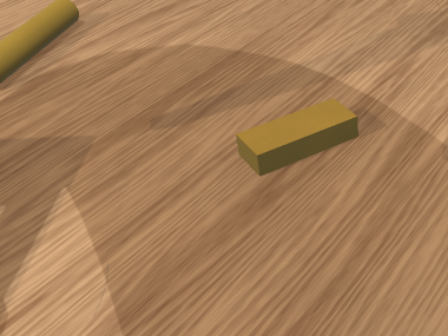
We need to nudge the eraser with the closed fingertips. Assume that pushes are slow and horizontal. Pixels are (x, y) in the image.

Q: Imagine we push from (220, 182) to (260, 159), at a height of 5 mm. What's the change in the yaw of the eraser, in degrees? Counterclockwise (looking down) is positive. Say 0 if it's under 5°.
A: 0
